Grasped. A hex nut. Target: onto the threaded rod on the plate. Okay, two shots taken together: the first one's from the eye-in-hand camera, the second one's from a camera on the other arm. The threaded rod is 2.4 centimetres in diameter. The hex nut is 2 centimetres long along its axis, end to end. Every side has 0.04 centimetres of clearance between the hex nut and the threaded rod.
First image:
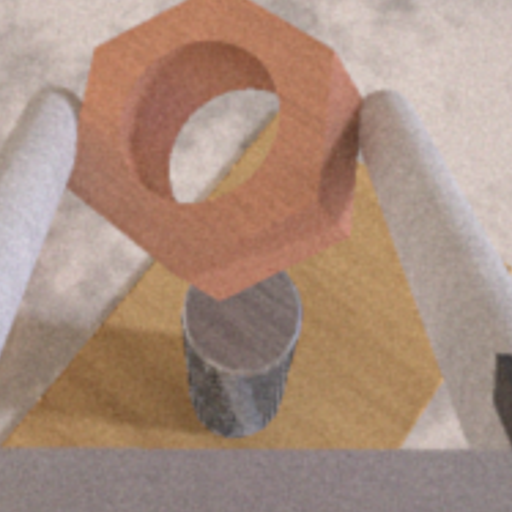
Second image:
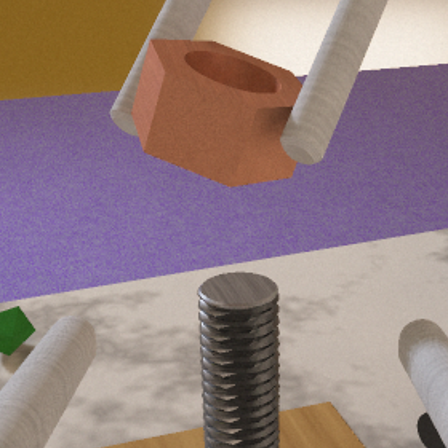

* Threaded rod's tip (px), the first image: [242, 311]
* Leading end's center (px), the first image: [240, 161]
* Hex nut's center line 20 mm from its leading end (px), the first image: [198, 119]
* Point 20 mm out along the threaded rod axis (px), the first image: [244, 281]
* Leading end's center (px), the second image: [210, 146]
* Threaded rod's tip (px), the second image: [238, 287]
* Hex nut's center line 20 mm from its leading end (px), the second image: [233, 73]
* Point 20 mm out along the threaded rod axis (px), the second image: [236, 222]
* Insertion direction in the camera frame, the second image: [0.01, 0.93, 0.38]
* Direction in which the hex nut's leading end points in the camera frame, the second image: [-0.31, 0.83, 0.47]
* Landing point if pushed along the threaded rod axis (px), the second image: [216, 303]
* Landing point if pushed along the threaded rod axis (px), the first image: [236, 249]
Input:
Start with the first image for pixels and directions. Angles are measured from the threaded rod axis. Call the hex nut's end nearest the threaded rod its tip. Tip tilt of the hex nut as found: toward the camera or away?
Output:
As found, the tip is tilted 6° away from the camera.
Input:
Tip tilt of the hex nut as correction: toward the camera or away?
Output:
As correction, the tip should be tilted 6° toward the camera.
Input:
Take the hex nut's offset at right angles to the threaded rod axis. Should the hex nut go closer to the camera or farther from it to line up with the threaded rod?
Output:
Closer
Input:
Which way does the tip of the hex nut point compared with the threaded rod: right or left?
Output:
Right
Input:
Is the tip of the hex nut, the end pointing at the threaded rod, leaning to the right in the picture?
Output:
Yes
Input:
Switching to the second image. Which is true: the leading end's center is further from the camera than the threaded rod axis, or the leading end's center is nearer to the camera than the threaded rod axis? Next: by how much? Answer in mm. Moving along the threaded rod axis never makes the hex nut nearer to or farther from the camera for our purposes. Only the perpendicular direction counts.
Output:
Nearer, 10.5 mm
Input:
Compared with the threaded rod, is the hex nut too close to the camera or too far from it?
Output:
Too close
